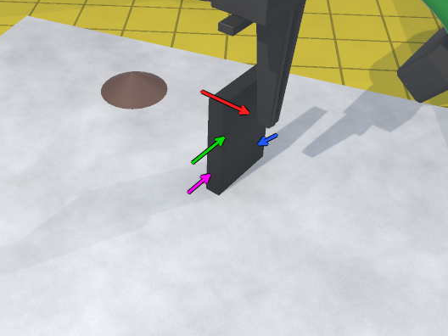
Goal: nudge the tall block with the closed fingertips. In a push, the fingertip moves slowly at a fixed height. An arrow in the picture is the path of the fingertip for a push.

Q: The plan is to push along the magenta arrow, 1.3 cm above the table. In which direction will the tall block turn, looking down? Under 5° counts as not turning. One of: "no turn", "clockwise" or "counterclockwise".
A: no turn
